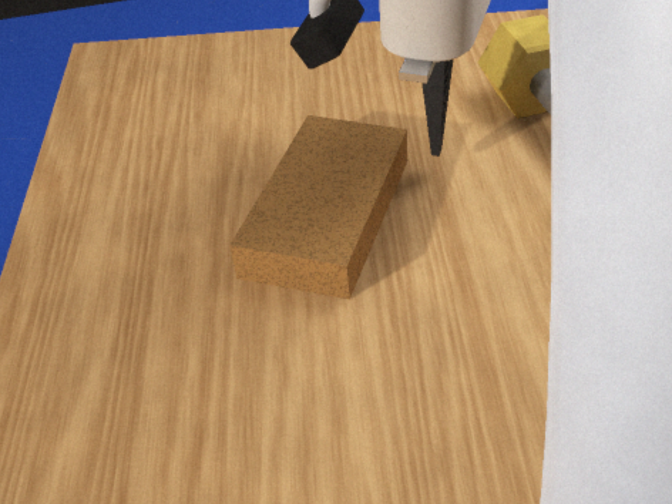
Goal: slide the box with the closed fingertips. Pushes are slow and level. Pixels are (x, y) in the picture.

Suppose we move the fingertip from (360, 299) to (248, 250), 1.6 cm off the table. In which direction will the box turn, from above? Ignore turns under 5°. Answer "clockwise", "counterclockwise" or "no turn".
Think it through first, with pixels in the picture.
In the picture, it goes mostly left.
The center of mass is at (327, 199).
The push's line passes below the center of mass.
Pushing left, below the center of mass, turns it clockwise.
Answer: clockwise
